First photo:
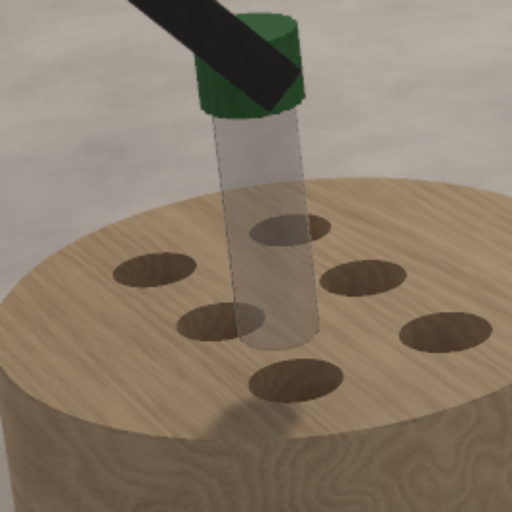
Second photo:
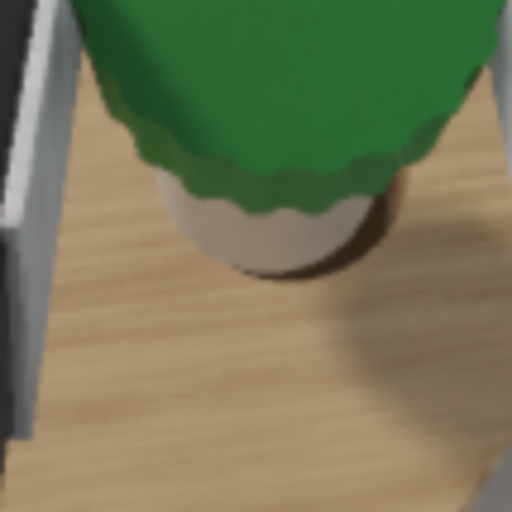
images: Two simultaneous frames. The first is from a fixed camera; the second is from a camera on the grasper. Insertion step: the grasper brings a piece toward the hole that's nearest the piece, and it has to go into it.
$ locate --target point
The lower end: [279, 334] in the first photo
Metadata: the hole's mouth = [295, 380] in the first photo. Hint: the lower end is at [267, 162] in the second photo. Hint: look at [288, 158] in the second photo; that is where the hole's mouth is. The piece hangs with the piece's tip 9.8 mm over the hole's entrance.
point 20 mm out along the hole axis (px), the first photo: [285, 288]
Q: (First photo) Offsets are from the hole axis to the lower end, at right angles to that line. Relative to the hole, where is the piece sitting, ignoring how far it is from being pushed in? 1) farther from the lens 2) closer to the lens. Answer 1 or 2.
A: 1
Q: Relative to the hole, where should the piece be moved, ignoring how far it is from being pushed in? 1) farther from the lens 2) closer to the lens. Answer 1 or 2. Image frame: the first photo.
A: 2
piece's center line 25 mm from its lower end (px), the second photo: [273, 103]
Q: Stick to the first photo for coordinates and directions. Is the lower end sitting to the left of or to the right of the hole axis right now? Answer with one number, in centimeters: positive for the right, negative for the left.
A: -0.22
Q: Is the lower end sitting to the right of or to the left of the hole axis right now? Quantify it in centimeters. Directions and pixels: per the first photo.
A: 0.22 cm left
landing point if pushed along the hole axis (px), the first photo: [284, 378]
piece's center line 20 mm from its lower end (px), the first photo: [268, 242]
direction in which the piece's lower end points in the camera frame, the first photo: [0.11, 0.95, 0.28]
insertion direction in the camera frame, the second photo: [-0.02, 0.30, 0.95]
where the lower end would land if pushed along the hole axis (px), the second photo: [265, 180]
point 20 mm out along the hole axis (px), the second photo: [295, 114]
